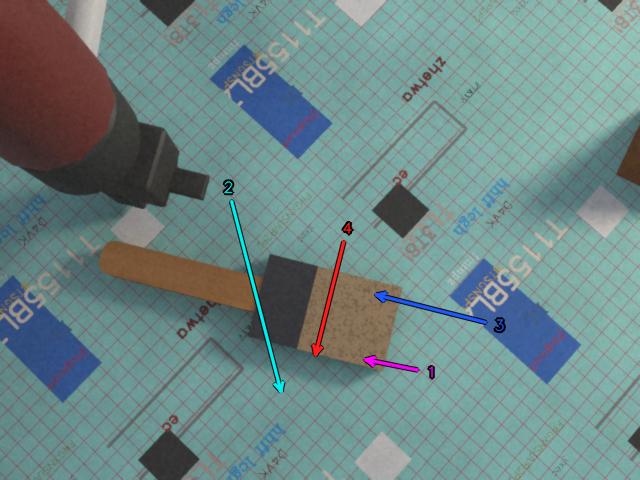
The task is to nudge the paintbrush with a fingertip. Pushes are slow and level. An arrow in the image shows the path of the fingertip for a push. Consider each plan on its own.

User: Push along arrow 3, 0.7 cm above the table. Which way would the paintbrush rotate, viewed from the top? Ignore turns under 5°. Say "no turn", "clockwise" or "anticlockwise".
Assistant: no turn

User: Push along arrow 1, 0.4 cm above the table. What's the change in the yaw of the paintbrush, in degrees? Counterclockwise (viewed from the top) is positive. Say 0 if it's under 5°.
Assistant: 0
